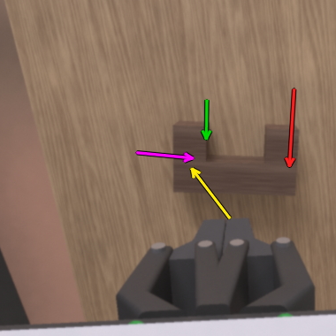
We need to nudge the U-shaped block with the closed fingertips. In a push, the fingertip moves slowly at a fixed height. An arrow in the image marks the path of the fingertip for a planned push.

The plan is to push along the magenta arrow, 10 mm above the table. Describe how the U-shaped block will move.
It slides along with almost no turn.

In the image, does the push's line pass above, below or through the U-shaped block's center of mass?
Through it
